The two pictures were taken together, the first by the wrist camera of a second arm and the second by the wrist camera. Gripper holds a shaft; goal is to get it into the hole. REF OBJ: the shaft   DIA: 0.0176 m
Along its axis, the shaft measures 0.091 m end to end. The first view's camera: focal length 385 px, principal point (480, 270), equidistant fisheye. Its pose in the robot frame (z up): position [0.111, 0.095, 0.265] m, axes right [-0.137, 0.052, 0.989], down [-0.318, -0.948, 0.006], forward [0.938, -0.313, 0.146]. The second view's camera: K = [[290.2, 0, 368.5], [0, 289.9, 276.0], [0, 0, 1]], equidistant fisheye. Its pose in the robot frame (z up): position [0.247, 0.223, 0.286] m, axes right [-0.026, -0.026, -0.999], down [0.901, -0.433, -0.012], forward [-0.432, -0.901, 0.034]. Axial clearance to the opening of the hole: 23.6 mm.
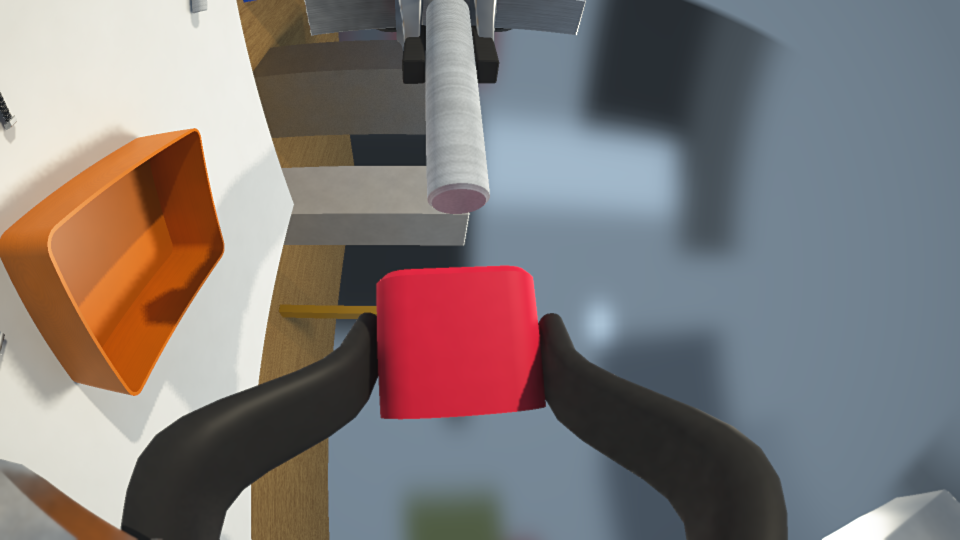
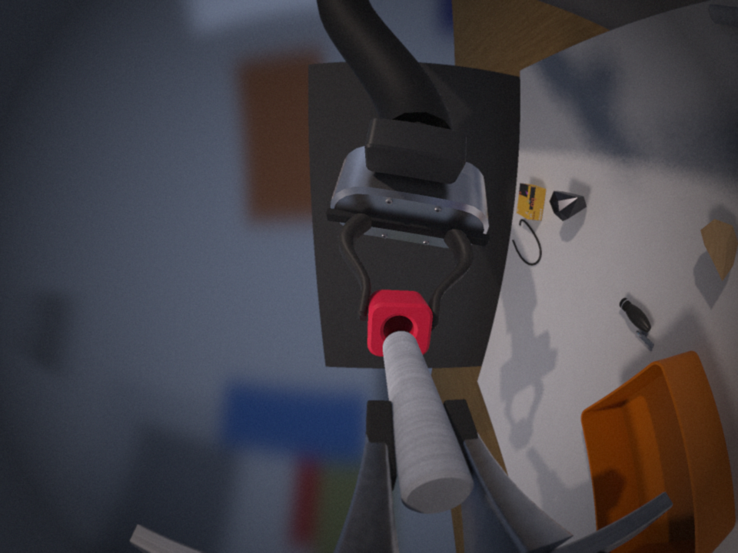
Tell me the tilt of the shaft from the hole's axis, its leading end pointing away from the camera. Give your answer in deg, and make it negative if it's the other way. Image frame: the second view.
1
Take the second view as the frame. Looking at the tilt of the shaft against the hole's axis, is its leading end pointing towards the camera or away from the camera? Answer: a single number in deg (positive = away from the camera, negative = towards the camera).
1
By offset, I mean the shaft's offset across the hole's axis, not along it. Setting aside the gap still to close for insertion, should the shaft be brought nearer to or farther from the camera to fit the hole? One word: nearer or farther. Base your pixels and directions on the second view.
farther
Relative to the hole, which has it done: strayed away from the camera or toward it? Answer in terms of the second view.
toward
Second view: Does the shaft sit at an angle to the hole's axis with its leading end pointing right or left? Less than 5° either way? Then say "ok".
ok
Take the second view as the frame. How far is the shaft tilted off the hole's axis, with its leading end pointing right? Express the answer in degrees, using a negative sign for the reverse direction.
-1
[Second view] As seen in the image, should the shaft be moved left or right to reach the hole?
Right
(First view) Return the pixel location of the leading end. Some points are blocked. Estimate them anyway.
(458, 202)
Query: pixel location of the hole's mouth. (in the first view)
(456, 285)
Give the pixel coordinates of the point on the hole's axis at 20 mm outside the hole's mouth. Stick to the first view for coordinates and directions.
(452, 215)
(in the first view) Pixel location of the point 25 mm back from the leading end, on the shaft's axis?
(454, 131)
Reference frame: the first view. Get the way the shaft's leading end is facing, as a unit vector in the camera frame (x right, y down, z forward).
[0.08, 0.95, -0.29]
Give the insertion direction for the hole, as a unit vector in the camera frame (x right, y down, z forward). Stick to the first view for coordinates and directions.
[0.07, 0.95, -0.30]
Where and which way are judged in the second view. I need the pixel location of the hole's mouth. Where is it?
(398, 331)
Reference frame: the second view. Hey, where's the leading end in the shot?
(400, 346)
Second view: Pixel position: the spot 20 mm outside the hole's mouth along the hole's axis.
(402, 345)
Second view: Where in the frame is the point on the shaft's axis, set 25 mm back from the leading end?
(406, 370)
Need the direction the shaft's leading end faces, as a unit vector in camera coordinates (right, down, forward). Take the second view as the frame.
[-0.01, -0.18, 0.98]
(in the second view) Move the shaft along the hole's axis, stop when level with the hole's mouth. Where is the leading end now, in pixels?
(395, 329)
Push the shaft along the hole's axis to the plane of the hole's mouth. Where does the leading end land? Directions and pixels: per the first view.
(464, 283)
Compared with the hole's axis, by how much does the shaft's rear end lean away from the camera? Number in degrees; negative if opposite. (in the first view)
-1
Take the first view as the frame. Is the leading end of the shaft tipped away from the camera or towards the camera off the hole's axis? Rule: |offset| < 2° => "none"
none
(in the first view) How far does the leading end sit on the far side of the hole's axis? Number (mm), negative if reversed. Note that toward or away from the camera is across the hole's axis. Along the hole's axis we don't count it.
-1
